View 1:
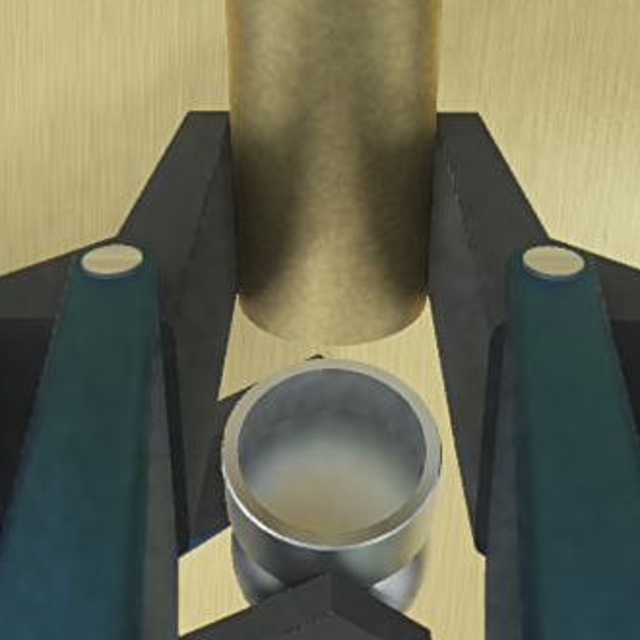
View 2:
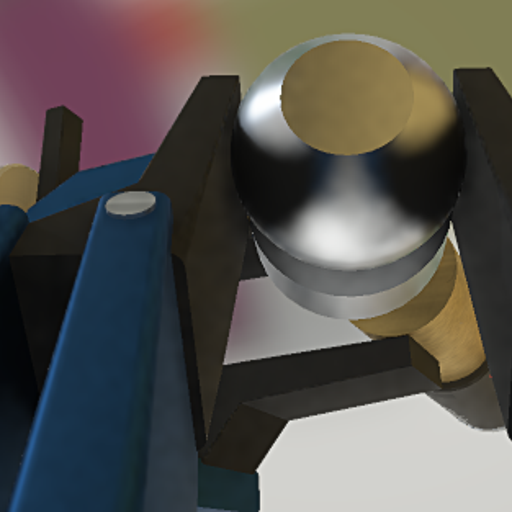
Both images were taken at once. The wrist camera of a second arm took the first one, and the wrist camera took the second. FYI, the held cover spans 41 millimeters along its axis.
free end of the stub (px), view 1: (332, 292)
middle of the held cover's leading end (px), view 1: (331, 444)
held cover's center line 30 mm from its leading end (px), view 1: (330, 553)
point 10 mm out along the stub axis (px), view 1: (332, 358)
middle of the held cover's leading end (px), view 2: (350, 226)
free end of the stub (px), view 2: (391, 270)
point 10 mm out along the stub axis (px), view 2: (377, 253)
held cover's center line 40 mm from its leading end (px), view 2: (346, 97)
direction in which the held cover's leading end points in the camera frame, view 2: [0.03, 0.48, 0.88]
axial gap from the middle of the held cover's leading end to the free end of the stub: 24 mm
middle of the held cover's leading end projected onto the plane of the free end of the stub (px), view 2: (389, 270)
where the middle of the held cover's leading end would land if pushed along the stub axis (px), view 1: (332, 294)

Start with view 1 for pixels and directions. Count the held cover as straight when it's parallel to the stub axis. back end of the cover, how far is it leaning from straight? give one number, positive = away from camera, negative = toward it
+17°

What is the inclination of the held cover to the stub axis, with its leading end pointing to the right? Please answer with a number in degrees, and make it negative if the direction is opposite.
0

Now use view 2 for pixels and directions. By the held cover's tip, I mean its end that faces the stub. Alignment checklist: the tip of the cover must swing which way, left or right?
right

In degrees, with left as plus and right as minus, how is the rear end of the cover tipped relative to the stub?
-17°
